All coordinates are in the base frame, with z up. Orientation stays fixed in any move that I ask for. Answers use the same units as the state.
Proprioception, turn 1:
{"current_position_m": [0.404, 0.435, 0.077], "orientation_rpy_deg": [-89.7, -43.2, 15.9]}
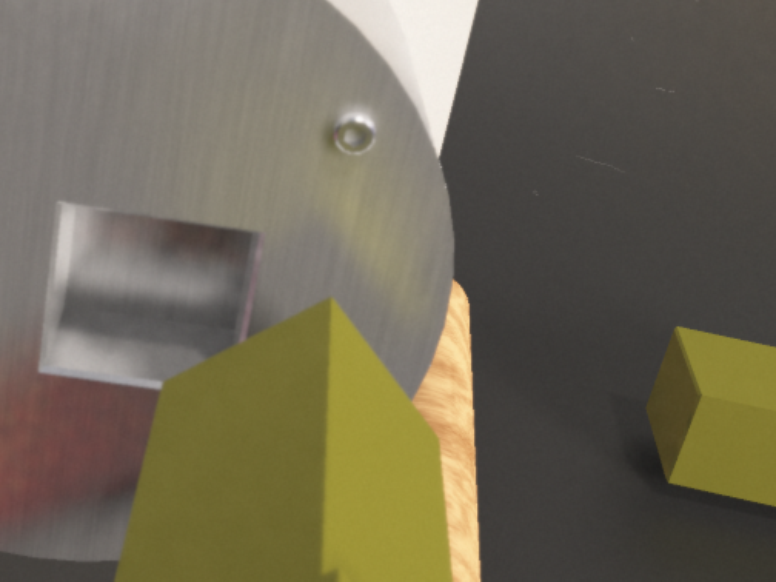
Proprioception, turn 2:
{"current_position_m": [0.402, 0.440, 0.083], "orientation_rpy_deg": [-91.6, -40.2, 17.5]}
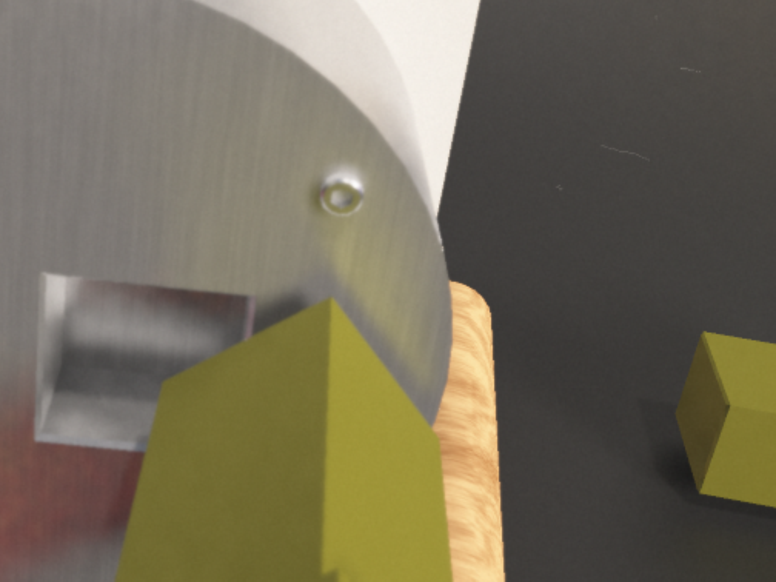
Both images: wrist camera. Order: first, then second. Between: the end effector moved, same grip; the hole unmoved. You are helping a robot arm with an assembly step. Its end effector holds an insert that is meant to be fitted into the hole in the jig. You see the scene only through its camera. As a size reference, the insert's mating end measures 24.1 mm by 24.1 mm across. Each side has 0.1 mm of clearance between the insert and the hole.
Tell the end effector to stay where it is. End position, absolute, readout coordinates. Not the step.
[0.402, 0.440, 0.083]
